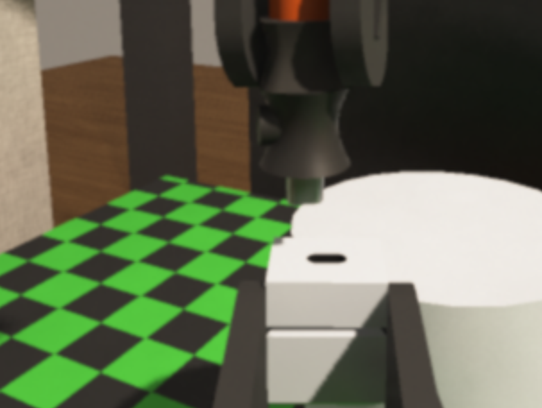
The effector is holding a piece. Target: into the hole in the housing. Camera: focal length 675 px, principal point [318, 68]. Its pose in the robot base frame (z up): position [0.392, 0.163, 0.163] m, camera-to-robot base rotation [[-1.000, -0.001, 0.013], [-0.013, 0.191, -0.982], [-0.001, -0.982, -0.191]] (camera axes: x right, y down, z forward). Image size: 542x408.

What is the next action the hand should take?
Twist the piece 11 deg clockwise, as seen from its tail end. Shift the piece 4 mm to the right and 1 mm toward the viewer. Then push it straight in.

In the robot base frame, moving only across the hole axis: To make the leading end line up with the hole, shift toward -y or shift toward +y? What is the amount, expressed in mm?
+y, 1 mm

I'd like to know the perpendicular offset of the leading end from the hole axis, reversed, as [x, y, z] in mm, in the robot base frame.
[-3.8, 0.7, 0.0]

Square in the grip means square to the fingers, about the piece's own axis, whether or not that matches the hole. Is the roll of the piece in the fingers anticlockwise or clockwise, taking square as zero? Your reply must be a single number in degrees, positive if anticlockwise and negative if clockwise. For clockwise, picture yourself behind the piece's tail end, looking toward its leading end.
25

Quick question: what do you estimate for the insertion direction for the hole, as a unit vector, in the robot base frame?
[0.00, 0.00, -1.00]

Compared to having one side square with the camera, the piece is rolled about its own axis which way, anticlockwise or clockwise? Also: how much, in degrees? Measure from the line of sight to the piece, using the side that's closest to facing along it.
anticlockwise, 9 deg

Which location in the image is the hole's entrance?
[326, 258]

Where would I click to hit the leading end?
[305, 201]

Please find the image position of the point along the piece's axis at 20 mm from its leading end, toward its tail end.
[304, 90]

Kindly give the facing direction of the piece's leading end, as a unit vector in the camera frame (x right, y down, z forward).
[0.00, 0.98, 0.19]

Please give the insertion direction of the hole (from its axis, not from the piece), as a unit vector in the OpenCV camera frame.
[0.00, 0.98, 0.19]

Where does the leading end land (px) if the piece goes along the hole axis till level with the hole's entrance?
[305, 256]
